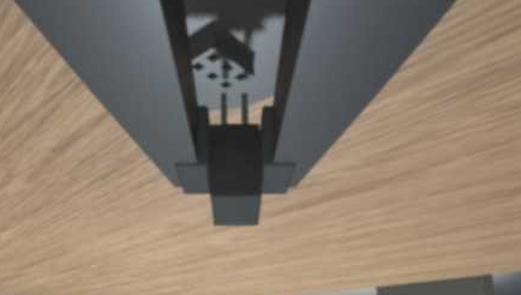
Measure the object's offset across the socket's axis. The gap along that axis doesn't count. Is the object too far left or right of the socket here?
right
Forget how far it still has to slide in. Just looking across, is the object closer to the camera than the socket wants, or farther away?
farther away
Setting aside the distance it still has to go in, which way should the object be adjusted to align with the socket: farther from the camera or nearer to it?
Nearer
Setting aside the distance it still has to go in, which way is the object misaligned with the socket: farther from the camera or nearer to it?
Farther
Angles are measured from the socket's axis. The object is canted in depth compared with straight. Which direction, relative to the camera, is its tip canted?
Away from the camera
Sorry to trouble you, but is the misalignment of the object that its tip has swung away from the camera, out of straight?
Yes
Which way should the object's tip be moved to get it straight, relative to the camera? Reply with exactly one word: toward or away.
toward
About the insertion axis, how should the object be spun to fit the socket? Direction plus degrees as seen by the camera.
CCW 41°
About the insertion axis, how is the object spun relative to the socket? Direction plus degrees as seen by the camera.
CW 41°
